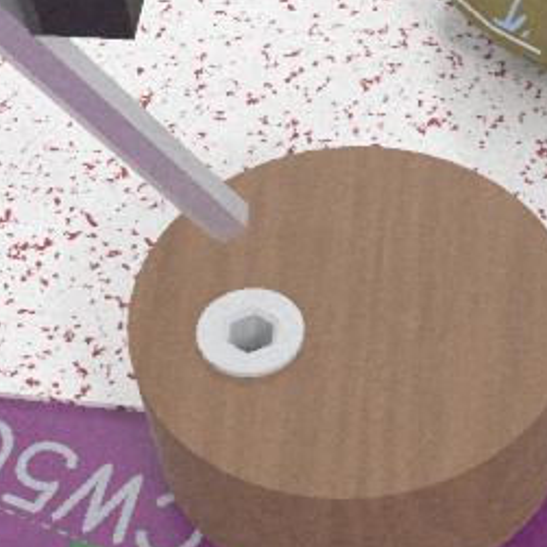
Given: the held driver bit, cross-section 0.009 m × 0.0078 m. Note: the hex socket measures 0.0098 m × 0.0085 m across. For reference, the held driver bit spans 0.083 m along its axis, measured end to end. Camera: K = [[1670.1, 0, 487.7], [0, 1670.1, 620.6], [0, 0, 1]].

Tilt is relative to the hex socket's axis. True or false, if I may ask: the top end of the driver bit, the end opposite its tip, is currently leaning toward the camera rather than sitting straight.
True
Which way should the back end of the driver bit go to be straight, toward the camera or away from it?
Away from the camera, by 8°.
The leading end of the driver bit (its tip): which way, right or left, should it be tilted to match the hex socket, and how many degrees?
Left, 25°
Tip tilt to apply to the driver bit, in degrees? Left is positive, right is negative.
+25°
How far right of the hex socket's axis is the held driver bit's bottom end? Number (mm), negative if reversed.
0
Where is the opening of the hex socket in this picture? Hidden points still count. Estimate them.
(250, 330)
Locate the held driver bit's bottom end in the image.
(230, 221)
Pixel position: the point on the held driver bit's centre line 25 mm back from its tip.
(150, 150)
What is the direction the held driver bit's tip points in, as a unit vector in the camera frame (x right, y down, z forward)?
[0.38, 0.25, 0.89]
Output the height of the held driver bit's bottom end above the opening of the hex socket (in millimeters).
30
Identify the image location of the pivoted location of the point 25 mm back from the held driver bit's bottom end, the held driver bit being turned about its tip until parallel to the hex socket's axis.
(210, 115)
